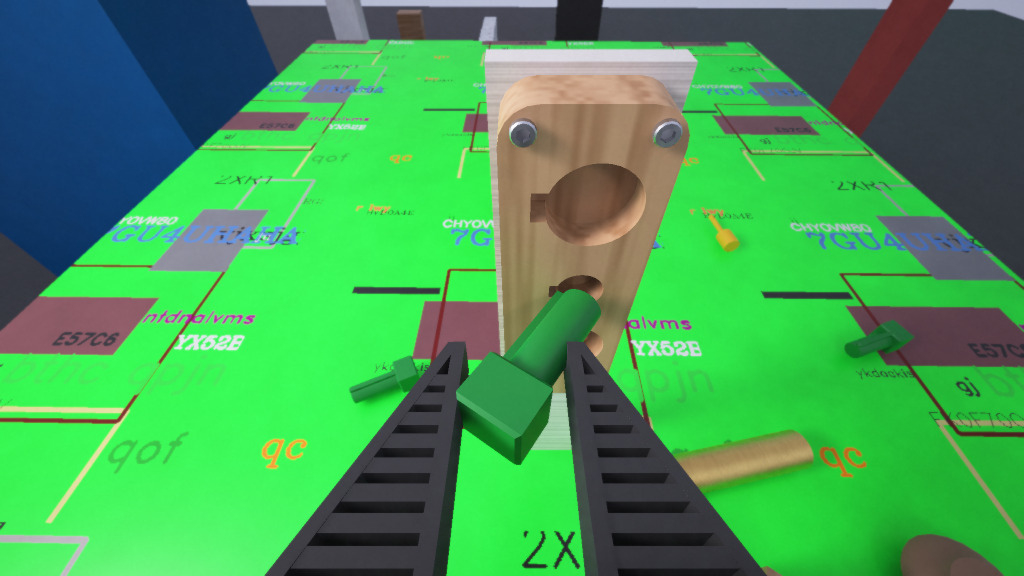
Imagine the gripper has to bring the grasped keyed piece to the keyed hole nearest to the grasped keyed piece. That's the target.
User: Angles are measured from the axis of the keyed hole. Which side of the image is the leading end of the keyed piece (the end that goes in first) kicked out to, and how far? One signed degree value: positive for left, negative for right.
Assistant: -33.2°
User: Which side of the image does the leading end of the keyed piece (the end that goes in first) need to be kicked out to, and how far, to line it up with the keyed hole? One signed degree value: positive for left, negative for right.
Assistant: 33.2°
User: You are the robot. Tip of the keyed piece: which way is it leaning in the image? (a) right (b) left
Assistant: a
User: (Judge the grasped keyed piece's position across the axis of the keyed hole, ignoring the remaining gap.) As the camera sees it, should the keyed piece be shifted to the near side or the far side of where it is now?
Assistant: the near side
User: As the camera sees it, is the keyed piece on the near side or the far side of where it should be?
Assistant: the far side
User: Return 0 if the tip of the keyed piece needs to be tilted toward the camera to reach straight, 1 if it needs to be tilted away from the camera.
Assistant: 0
